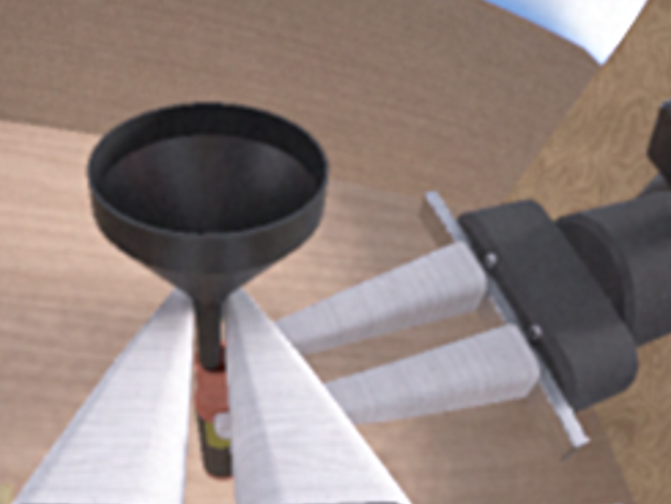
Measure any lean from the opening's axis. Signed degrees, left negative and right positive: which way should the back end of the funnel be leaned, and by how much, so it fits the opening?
-3°
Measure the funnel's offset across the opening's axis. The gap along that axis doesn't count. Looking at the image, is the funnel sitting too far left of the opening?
Yes
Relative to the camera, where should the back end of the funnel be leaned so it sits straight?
Toward the camera
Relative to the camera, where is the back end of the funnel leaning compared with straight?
Away from the camera
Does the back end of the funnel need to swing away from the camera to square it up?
No
